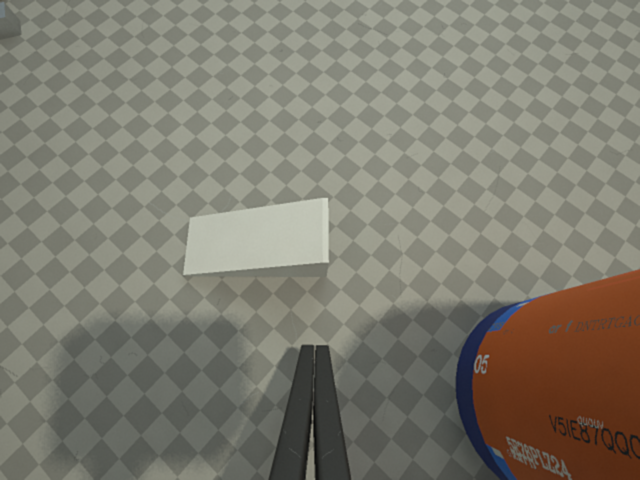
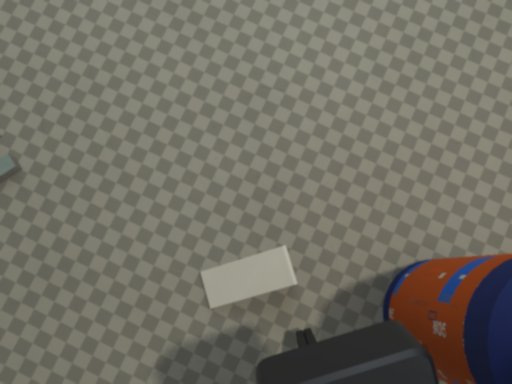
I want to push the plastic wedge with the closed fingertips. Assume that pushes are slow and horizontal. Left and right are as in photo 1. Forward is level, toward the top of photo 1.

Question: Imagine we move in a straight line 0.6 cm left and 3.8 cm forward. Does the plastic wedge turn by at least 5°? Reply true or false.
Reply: true

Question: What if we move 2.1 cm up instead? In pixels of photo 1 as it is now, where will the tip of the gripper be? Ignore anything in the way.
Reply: [314, 362]

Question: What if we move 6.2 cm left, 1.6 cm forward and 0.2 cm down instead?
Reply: [134, 314]
